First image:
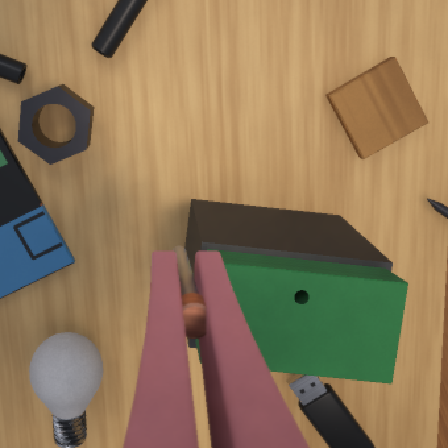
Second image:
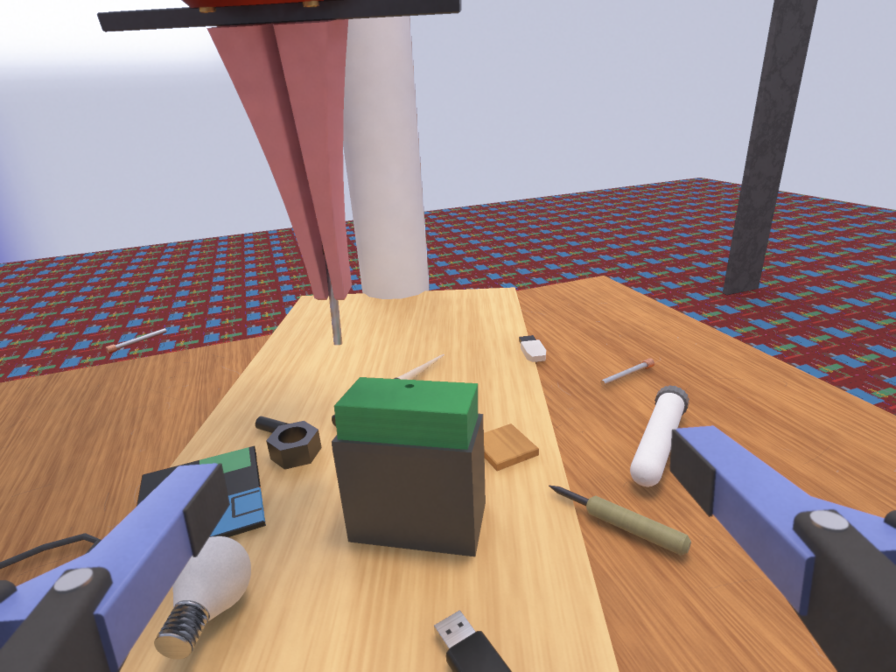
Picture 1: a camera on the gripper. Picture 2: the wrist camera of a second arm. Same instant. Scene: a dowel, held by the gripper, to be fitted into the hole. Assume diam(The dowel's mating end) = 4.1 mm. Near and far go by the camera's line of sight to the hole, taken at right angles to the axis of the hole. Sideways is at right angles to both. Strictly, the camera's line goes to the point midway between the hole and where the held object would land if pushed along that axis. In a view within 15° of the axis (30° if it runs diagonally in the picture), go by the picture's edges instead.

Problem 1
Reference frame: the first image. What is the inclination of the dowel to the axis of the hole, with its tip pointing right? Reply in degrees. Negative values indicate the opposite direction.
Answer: 0
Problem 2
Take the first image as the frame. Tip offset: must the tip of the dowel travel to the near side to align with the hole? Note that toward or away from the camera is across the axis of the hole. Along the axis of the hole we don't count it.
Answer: no
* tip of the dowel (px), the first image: (178, 253)
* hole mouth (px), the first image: (301, 297)
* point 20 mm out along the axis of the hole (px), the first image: (322, 322)
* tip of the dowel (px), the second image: (338, 343)
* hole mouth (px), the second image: (409, 386)
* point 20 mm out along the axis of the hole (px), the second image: (407, 344)
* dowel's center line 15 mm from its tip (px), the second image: (335, 313)
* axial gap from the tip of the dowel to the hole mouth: 14.3 mm
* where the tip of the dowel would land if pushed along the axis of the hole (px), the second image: (340, 371)
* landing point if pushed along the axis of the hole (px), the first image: (176, 241)
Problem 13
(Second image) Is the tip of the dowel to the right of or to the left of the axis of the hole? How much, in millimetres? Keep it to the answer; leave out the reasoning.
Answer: 31.0 mm left
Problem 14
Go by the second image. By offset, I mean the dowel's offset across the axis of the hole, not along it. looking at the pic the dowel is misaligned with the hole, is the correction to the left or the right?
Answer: to the right
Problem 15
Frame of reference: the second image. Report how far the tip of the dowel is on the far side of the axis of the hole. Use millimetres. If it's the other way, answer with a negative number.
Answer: 24.8
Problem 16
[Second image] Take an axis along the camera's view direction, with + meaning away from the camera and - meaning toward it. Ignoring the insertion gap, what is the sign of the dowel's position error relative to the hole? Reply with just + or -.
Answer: +
